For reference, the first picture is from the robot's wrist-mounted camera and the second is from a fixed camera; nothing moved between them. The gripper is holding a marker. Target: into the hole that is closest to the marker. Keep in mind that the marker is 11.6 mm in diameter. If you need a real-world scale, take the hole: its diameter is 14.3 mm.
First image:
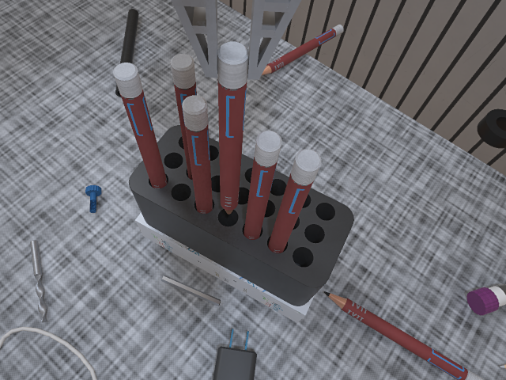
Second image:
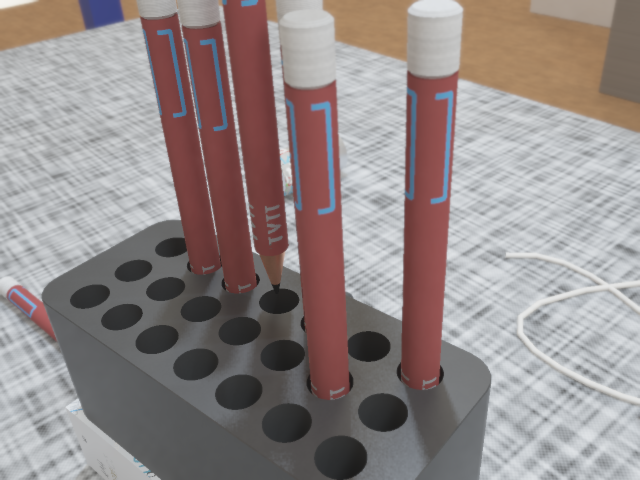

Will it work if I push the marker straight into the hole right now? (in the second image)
Yes. It's lined up and straight, so slide it straight in.
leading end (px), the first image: x=228, y=214
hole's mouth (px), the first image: x=228, y=217
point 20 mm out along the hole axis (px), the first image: x=228, y=205
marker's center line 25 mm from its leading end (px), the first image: x=229, y=198
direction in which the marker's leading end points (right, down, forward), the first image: [-0.07, 0.47, 0.88]
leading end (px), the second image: x=276, y=292
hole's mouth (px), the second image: x=279, y=300
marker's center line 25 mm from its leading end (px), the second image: x=270, y=233
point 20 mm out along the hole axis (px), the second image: x=273, y=254
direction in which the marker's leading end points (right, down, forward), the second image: [0.05, 0.83, 0.56]
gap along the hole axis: 3.7 mm
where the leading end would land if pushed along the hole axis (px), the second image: x=277, y=301
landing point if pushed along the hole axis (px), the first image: x=228, y=216

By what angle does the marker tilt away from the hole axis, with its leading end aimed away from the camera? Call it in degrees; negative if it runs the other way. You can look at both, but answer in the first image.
0

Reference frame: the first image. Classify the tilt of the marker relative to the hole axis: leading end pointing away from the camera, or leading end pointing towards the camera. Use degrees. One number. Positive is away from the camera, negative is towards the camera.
0
